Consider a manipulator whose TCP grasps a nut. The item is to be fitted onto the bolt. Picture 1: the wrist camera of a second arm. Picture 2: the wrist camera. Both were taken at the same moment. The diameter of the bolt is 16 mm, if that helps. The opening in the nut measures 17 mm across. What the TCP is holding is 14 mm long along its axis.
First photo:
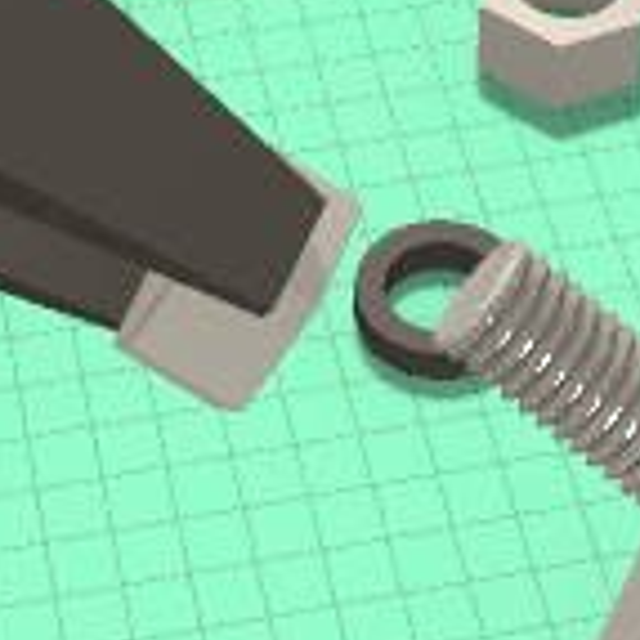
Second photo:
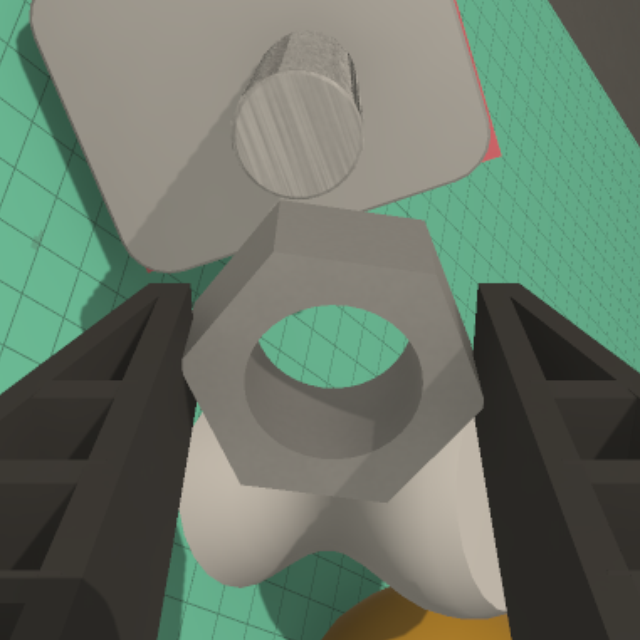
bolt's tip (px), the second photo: (297, 136)
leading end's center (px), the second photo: (333, 319)
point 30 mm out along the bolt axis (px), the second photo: (286, 202)
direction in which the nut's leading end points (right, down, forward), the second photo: [0.00, -0.43, 0.90]

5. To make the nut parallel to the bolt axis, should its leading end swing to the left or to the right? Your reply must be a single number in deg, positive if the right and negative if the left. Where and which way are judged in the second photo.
0
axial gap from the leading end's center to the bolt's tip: 17 mm

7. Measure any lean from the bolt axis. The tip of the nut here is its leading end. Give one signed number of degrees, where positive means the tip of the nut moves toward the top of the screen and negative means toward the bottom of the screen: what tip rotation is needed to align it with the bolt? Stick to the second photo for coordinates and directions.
-6

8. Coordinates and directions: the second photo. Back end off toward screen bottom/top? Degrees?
Toward screen bottom, 6°
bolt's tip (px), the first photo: (475, 289)
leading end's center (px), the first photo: (289, 309)
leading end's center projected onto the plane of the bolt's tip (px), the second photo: (333, 270)
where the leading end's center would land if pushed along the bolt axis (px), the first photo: (408, 402)

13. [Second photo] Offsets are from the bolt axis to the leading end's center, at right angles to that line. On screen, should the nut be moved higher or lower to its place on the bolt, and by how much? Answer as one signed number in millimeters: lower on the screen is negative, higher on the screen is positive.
+16 mm

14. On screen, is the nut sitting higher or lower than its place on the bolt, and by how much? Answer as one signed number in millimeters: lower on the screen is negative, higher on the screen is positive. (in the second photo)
-16 mm
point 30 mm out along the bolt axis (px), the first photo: (265, 123)
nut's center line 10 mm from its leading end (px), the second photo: (333, 366)

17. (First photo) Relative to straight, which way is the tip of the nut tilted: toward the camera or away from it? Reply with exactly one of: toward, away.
away

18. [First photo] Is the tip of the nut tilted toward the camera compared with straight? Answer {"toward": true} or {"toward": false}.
{"toward": false}
